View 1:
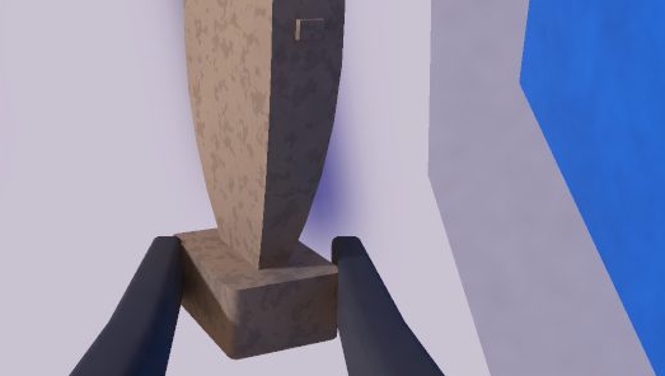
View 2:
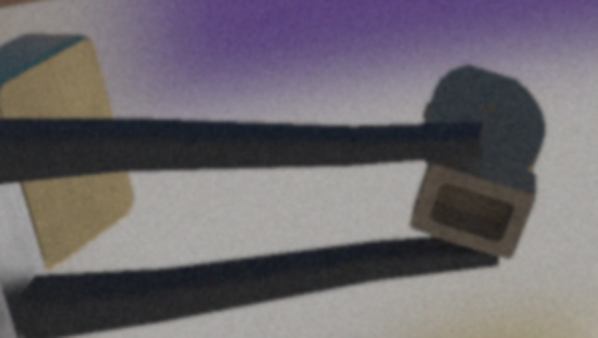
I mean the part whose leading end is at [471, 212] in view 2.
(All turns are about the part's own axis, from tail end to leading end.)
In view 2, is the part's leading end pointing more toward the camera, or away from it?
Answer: Toward
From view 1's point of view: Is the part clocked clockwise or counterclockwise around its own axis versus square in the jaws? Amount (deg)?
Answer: 25° counterclockwise
